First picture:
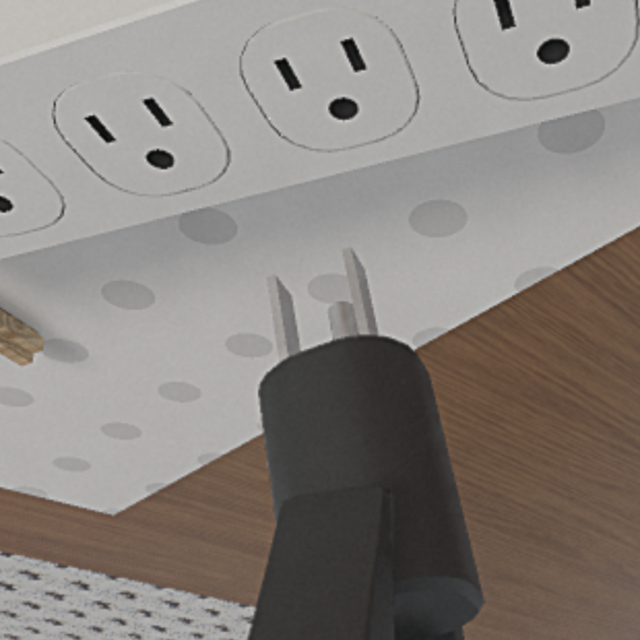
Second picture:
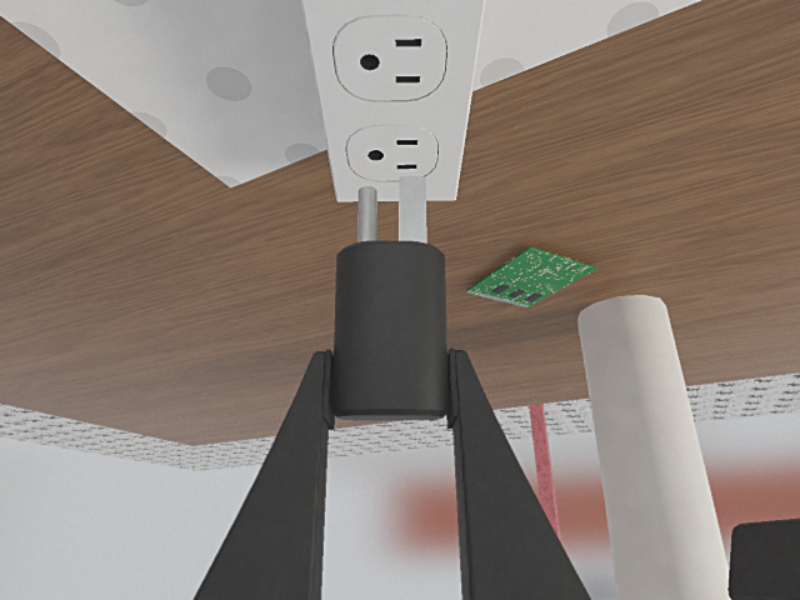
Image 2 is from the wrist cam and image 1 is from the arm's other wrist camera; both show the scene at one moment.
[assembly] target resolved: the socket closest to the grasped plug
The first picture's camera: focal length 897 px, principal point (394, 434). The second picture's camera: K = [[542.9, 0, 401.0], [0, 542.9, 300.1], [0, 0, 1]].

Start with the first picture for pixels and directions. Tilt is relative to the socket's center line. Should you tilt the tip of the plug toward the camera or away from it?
toward

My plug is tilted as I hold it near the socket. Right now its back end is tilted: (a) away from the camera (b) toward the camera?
b

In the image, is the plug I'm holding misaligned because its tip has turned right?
No

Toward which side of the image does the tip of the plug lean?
Left

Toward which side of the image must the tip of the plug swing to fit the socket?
Right
